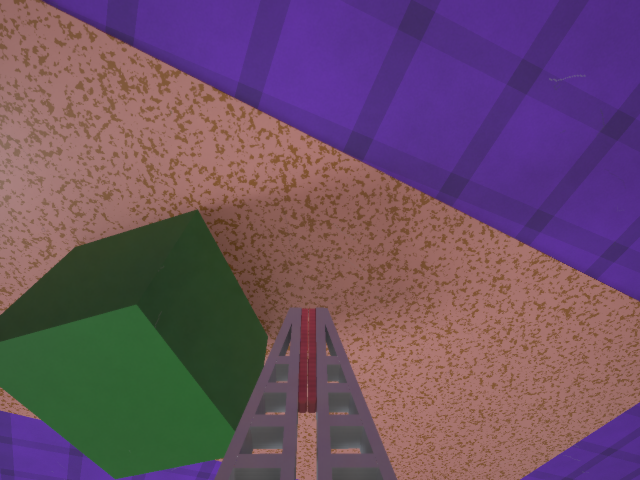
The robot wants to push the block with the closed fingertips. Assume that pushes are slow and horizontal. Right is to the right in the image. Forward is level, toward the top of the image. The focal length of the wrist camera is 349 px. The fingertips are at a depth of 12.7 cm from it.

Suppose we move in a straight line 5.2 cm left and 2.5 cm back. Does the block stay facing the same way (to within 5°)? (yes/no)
yes
